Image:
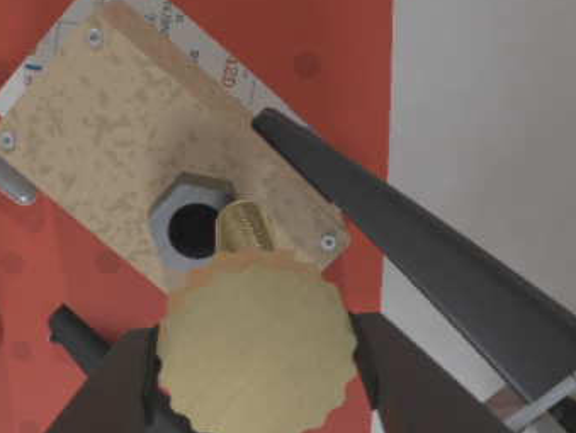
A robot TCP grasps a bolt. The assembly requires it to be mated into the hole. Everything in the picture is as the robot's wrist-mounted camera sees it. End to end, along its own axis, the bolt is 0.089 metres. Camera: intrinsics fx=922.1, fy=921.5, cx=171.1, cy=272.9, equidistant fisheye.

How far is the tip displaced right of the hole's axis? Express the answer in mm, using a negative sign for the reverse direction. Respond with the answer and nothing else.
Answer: +13.1
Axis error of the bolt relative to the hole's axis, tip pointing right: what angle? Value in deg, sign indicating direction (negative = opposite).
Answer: 0
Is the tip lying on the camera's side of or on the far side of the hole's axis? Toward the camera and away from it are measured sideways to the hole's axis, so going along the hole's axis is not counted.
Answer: camera's side
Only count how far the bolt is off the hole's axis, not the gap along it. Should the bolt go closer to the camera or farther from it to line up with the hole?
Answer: Farther
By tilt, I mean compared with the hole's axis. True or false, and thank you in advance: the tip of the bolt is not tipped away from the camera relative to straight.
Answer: False
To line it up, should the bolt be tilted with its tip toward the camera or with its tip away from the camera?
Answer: Tilt it 2° with its tip toward the camera.
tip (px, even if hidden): (243, 226)
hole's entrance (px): (197, 231)
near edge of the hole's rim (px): (197, 202)
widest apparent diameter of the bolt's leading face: 52 px
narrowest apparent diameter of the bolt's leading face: 49 px
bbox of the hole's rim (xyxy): [167, 202, 227, 259]
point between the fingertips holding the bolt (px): (254, 332)
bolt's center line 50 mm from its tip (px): (250, 288)
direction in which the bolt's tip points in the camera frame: [0.04, -0.33, 0.94]
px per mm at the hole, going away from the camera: 3.3
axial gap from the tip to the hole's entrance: 2.3 mm
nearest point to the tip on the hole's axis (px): (197, 233)
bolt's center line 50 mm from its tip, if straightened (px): (248, 295)
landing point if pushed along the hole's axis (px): (243, 224)
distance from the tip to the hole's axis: 13.3 mm
